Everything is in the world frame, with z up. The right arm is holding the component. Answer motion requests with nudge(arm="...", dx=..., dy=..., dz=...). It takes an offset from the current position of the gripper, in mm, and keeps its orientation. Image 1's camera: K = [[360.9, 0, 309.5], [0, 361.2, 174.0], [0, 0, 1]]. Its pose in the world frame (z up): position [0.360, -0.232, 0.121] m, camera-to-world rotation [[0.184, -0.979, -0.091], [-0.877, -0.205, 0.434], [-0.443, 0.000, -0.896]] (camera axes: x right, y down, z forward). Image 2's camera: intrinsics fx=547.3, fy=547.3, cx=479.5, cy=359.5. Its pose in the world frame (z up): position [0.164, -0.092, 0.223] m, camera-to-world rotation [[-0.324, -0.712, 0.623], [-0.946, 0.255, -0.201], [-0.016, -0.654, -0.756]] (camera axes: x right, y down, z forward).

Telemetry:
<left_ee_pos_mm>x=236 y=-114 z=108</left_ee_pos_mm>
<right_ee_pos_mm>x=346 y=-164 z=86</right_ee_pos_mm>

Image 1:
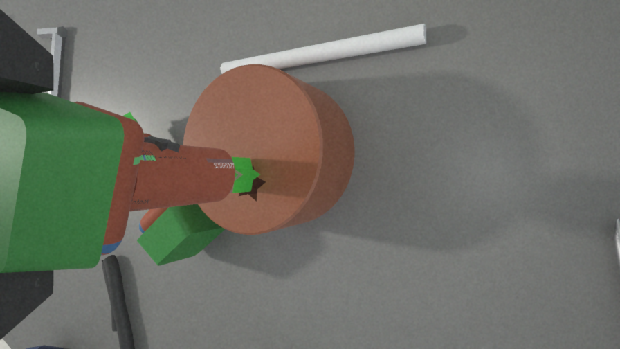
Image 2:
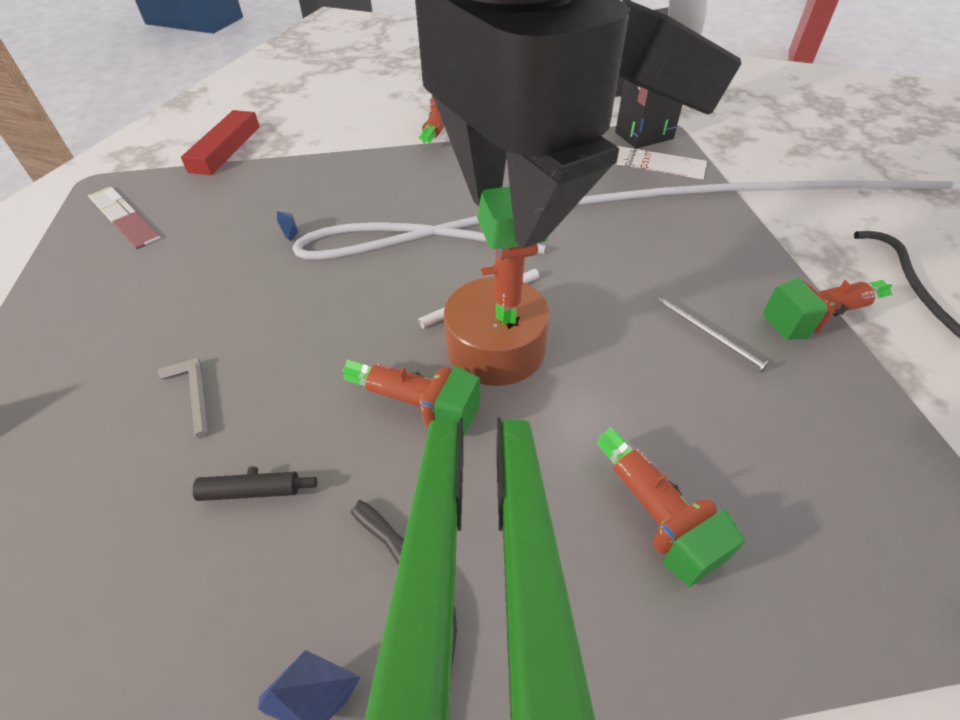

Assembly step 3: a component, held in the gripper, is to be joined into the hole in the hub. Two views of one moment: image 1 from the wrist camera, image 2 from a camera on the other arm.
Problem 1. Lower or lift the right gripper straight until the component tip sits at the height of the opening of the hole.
nudge(arm="right", dx=0, dy=0, dz=0)

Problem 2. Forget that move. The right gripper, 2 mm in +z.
nudge(arm="right", dx=0, dy=0, dz=2)
